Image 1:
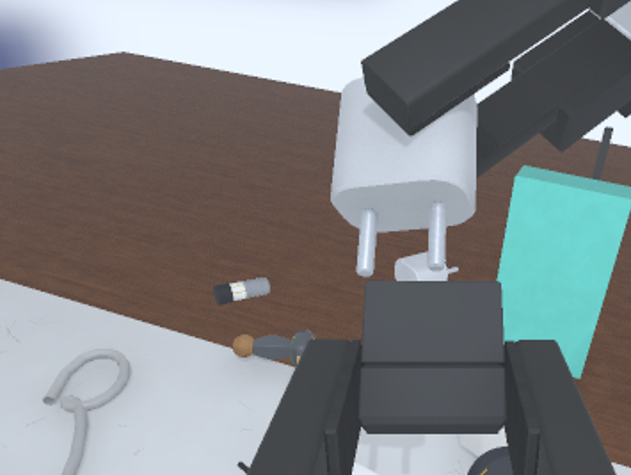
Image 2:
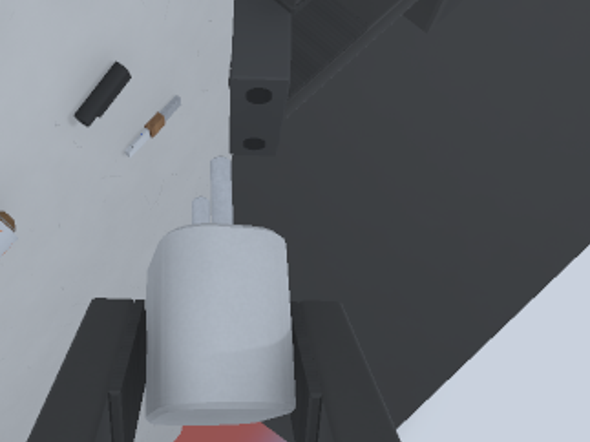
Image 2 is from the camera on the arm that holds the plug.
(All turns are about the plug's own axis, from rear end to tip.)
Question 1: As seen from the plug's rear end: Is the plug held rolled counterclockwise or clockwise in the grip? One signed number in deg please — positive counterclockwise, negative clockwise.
-14

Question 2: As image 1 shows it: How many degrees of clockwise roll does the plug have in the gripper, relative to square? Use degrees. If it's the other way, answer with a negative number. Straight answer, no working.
-14

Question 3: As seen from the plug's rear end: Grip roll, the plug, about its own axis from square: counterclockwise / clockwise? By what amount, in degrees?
clockwise, 14 degrees

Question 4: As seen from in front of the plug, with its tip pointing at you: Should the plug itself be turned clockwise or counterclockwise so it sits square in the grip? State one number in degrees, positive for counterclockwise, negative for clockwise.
-14
